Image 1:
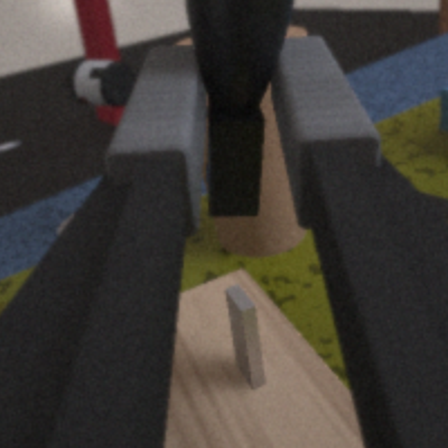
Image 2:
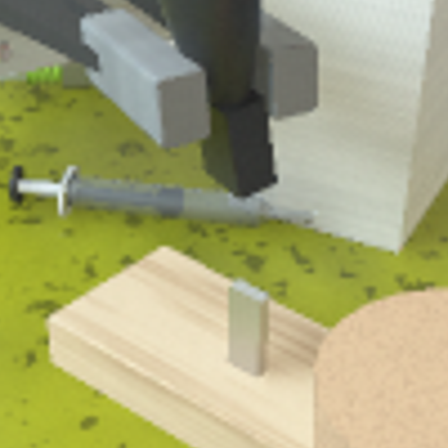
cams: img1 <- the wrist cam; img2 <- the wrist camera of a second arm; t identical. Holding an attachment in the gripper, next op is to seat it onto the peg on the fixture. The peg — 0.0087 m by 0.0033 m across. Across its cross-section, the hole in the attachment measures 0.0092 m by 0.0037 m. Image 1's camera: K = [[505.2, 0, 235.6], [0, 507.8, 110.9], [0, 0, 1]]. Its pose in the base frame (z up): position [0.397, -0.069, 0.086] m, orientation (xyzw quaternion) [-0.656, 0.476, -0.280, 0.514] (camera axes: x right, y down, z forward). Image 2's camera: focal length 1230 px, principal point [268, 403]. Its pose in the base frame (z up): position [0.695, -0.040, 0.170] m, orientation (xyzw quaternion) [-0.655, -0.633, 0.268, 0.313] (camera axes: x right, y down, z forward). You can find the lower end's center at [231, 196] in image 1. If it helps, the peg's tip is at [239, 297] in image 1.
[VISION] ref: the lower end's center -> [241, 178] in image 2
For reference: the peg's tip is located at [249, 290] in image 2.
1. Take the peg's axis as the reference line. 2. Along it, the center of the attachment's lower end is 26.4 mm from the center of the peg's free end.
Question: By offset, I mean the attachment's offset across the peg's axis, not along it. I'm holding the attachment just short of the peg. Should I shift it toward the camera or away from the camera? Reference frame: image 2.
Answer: I should shift it toward the camera.

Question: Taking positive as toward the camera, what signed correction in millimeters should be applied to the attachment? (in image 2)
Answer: +2.3 mm

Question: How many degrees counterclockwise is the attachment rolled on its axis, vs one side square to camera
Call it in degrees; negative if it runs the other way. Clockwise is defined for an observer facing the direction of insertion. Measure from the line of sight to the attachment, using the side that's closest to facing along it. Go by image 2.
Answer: 25

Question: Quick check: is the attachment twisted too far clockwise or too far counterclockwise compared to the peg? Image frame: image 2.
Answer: clockwise

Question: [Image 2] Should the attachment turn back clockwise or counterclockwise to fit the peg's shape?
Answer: counterclockwise

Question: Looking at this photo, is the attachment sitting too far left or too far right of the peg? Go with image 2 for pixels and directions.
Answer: It's sitting too far left.

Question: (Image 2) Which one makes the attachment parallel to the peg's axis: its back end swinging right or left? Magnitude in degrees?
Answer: Right, 10°

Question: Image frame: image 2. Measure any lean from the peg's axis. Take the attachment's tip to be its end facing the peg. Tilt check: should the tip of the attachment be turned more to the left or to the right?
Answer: left

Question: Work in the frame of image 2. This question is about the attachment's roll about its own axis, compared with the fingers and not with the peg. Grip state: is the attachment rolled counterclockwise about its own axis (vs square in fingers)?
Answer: Yes

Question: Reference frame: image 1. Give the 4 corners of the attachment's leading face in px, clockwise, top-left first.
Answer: [206, 177], [250, 177], [259, 217], [209, 218]

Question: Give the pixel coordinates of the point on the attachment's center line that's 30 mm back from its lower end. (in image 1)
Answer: [237, 48]

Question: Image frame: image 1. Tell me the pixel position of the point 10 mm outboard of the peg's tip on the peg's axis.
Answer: [234, 258]

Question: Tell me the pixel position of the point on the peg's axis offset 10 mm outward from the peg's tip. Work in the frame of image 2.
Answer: [251, 251]

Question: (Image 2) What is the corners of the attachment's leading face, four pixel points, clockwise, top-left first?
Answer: [204, 172], [242, 156], [279, 184], [239, 201]

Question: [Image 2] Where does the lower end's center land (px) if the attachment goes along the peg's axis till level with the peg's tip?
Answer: [237, 283]

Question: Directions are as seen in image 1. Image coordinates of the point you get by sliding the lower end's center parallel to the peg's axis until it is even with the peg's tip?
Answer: [246, 306]
